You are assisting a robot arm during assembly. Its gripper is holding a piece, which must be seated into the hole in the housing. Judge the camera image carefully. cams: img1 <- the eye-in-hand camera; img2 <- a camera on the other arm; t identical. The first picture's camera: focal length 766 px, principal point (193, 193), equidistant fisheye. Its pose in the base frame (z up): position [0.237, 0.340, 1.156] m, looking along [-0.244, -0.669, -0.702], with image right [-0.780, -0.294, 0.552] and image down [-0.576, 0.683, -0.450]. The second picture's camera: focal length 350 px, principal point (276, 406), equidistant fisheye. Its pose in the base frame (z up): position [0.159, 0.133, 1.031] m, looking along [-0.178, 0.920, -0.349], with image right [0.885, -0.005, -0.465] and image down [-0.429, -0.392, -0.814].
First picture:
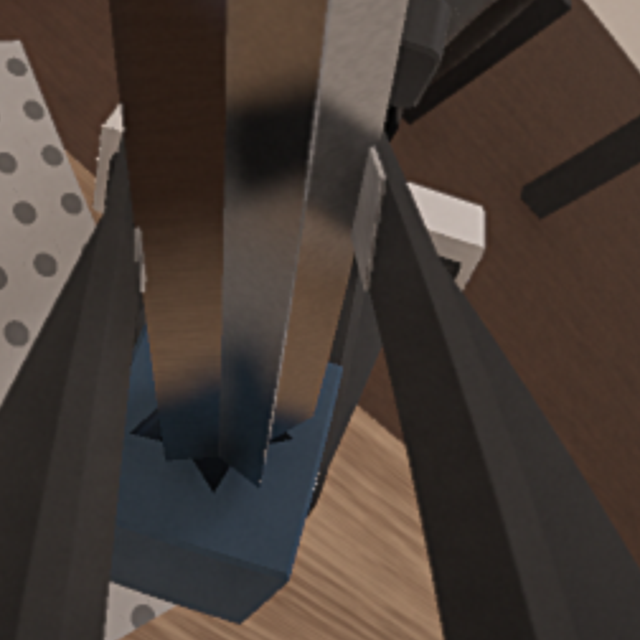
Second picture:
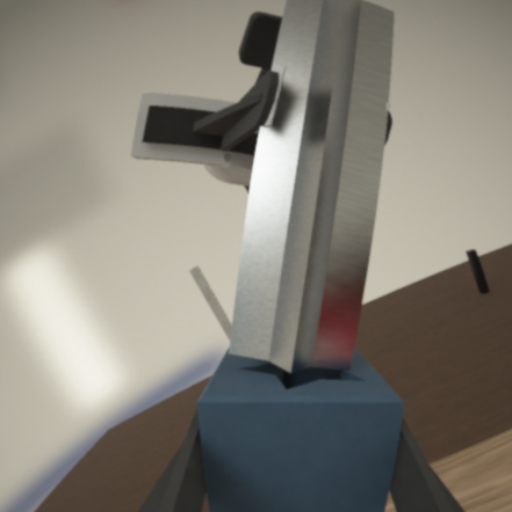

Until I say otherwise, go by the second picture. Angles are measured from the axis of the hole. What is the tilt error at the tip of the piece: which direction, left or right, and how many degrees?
Left, 8°

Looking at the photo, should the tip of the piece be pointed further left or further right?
It should be pointed further right.

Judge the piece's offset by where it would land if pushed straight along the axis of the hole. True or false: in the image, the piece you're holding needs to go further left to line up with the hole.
False

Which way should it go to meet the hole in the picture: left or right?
Right

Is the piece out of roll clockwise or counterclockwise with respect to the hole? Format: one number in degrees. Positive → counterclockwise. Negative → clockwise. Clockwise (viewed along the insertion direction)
17

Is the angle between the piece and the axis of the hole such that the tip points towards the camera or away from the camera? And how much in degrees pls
Towards, 3°

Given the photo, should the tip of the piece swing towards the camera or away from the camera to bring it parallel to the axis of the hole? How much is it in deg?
Away, 3°
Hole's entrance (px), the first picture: (212, 413)
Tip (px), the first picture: (232, 417)
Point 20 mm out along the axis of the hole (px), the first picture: (224, 378)
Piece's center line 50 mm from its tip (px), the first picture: (238, 313)
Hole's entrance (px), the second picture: (305, 368)
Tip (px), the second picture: (289, 357)
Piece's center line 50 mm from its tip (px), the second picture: (311, 211)
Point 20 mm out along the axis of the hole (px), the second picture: (306, 310)
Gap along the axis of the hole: 3.6 mm
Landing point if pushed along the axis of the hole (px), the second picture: (289, 367)
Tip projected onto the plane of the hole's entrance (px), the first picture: (230, 423)

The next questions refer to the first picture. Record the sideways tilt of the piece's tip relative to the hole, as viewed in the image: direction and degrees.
Right, 8°

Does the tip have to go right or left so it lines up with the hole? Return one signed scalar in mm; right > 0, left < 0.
-5.4

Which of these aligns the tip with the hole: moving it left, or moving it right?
Left
